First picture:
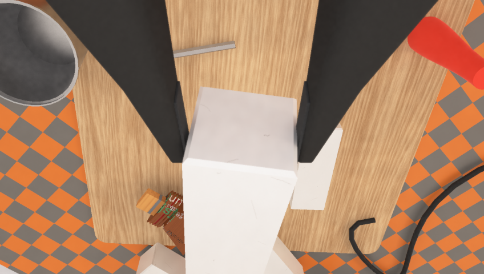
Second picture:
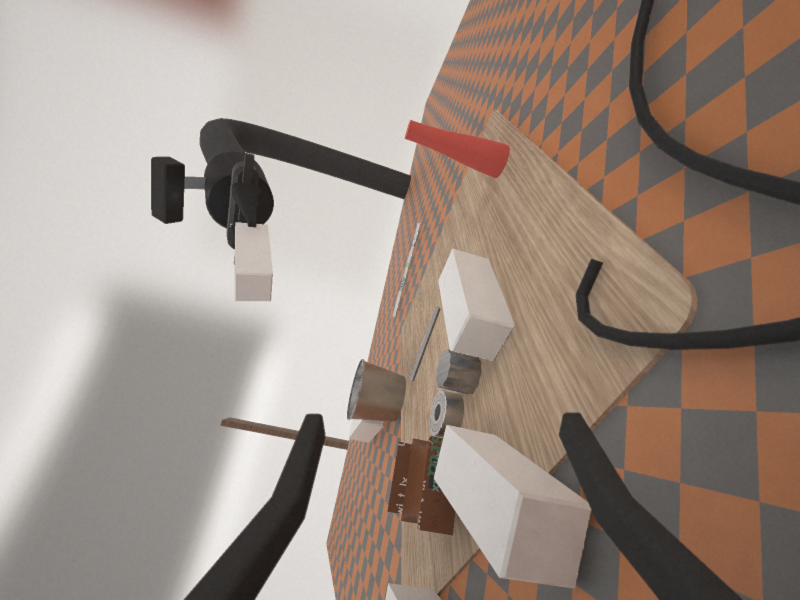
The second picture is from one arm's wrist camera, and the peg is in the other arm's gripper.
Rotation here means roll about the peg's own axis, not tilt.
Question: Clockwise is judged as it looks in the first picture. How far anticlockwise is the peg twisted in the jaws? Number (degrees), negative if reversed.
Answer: -4.8
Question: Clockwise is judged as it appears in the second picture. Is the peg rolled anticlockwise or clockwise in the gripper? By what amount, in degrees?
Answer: 4.8 degrees anticlockwise
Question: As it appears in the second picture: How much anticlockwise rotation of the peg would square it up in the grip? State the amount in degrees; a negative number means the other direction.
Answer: -4.8
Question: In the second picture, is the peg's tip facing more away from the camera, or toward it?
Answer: Toward
